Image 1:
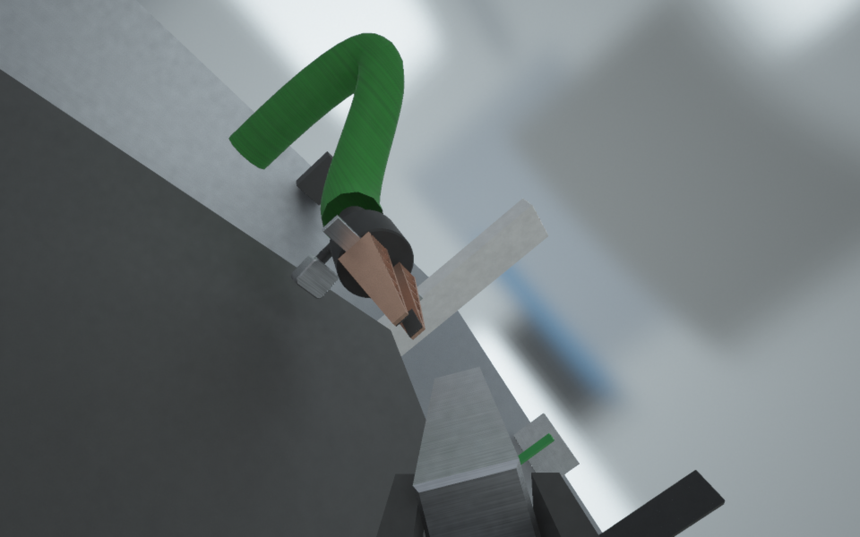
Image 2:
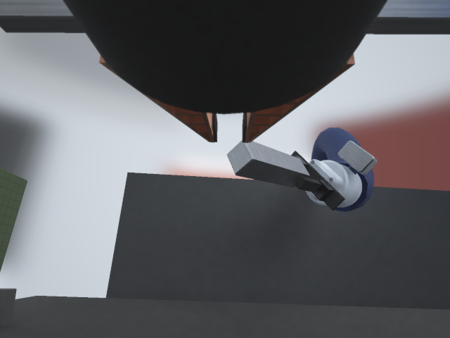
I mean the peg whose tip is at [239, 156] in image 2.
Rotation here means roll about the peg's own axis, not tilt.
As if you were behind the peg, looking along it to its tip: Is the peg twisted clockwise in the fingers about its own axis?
No
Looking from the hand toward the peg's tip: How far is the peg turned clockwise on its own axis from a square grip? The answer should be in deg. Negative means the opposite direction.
-13
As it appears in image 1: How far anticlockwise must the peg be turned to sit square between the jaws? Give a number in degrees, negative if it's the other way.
-13
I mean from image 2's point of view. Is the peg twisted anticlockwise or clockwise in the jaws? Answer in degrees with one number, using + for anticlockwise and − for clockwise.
-13
